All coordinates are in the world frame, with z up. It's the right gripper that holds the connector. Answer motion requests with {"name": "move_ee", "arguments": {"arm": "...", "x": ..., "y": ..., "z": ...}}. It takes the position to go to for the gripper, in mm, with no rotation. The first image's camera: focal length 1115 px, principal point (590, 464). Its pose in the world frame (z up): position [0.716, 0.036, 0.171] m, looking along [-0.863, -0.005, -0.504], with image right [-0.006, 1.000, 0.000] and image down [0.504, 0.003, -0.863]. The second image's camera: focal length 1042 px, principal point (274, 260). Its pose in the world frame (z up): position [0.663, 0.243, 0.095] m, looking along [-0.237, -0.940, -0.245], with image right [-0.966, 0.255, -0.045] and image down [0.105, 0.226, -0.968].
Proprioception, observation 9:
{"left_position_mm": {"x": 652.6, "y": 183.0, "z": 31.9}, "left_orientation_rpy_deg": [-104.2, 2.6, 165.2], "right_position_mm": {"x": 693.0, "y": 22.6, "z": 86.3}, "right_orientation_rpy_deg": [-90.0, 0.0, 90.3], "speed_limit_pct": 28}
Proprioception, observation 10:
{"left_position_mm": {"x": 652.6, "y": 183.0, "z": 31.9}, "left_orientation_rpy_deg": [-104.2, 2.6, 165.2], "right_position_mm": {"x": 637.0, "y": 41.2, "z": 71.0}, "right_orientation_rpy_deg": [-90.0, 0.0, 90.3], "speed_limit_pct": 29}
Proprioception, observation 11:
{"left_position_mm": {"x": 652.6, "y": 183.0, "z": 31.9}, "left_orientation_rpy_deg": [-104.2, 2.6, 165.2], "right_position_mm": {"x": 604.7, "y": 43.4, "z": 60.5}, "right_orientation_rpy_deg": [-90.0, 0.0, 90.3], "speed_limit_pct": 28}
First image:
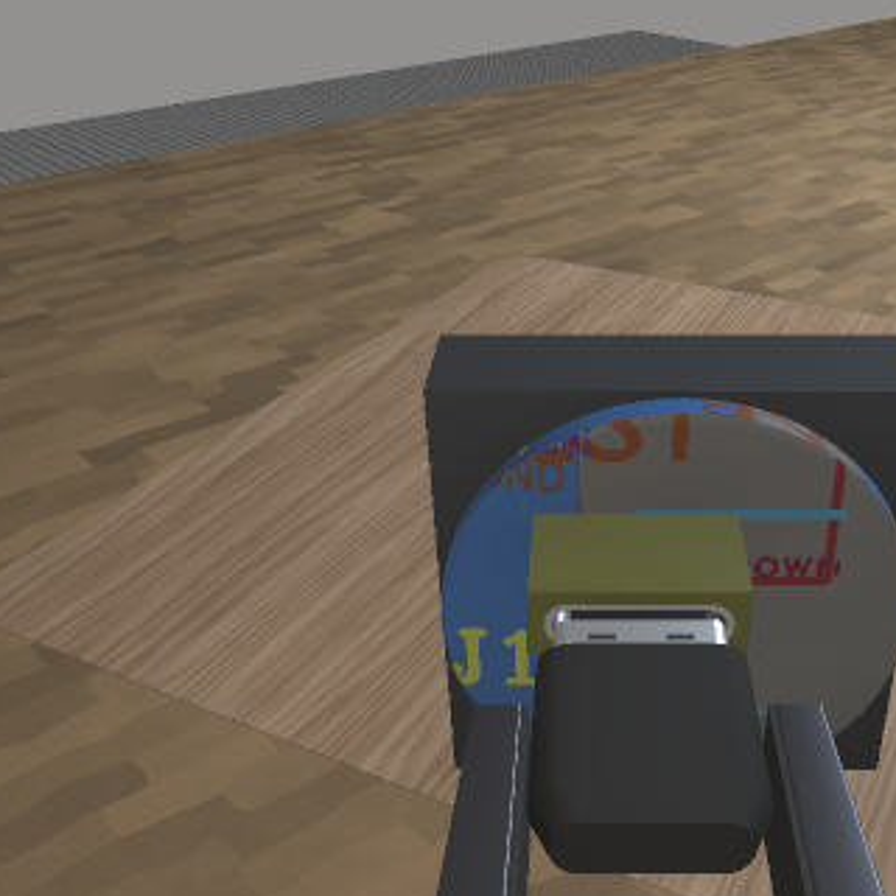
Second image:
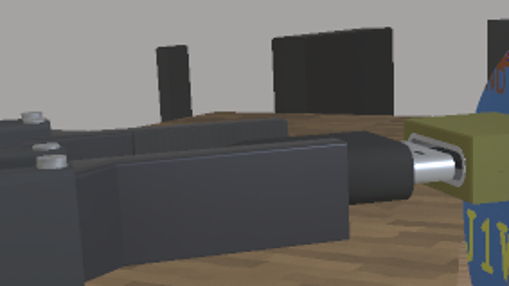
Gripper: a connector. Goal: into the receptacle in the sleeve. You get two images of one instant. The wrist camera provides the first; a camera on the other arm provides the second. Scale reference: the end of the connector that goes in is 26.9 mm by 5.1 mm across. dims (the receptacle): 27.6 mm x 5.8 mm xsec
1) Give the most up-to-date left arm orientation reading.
[-104.2, 2.6, 165.2]
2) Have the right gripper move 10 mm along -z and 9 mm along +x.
{"name": "move_ee", "arguments": {"arm": "right", "x": 613.7, "y": 43.4, "z": 50.5}}
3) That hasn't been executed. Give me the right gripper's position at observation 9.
{"x": 693.0, "y": 22.6, "z": 86.3}
